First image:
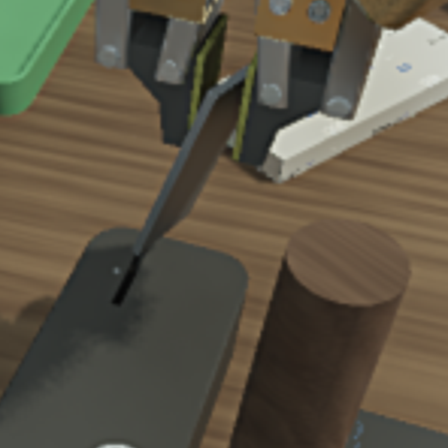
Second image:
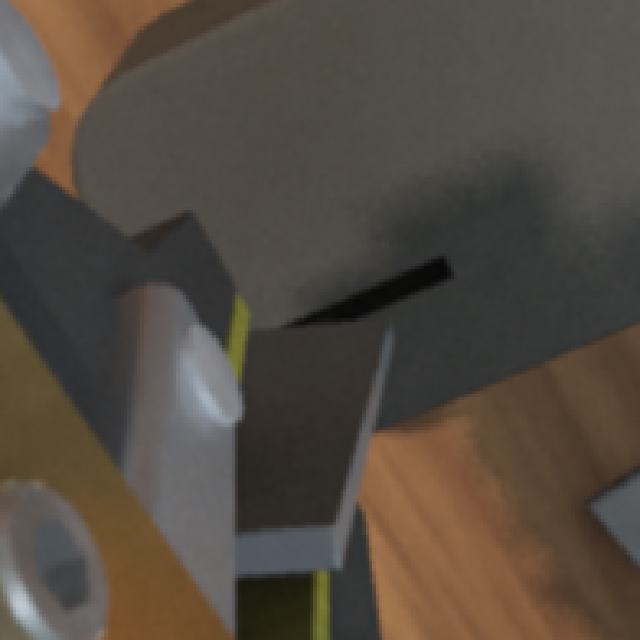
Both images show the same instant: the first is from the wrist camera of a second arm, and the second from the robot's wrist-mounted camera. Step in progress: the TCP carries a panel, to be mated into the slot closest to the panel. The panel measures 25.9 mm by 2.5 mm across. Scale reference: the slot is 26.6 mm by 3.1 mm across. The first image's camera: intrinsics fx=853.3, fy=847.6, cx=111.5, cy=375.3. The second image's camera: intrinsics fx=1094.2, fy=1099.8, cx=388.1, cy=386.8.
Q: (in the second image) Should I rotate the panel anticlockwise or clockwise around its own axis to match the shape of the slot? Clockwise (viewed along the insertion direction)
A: anticlockwise
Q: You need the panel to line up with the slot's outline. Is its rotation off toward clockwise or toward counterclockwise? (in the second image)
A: It's off toward clockwise.
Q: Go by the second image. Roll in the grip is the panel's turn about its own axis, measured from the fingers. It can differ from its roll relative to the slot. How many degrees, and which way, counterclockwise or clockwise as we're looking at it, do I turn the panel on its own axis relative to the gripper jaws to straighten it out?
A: 18 degrees counterclockwise
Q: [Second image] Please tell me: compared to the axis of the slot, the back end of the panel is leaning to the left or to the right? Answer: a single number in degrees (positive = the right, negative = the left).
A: -7
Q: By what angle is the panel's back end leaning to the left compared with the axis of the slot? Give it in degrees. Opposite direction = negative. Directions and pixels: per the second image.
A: +7
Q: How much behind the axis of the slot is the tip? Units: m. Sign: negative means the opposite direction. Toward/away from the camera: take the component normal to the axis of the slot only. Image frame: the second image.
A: -0.0032
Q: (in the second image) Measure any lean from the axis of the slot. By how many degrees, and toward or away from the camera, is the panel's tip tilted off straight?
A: 14 degrees, away from the camera.
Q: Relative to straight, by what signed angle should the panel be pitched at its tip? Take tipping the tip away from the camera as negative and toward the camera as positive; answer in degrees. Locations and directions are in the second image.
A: +14°
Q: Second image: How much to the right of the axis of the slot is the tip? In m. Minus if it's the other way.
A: -0.0084
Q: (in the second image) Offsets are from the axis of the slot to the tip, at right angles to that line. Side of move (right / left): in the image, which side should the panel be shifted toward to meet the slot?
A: Right
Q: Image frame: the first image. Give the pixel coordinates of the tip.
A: x=160, y=232
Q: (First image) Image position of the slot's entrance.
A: x=130, y=275
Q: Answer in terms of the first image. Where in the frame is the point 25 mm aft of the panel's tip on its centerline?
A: x=191, y=172
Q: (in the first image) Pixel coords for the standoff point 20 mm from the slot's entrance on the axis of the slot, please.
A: x=133, y=225
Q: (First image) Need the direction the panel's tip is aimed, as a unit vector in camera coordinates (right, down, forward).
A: [-0.29, 0.52, 0.81]
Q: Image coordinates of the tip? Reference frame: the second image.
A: x=268, y=340
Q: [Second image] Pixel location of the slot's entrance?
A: x=345, y=311
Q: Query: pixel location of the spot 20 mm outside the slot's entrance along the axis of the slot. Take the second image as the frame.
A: x=351, y=395
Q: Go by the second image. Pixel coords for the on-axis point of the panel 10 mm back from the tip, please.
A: x=252, y=362
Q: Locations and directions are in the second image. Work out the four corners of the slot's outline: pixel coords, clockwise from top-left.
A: x=238, y=345, x=444, y=254, x=454, y=277, x=250, y=366
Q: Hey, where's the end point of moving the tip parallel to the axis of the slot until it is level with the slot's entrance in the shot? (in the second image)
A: x=272, y=286
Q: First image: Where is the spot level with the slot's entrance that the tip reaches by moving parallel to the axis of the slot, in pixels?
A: x=157, y=267
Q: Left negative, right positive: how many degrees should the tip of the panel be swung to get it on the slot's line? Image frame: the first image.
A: 15°
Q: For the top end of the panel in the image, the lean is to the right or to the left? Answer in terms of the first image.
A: right
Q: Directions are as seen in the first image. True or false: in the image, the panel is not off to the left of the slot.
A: True
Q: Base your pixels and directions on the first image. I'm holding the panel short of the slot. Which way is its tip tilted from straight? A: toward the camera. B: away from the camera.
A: B
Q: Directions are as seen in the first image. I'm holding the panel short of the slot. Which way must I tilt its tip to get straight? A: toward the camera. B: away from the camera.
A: A
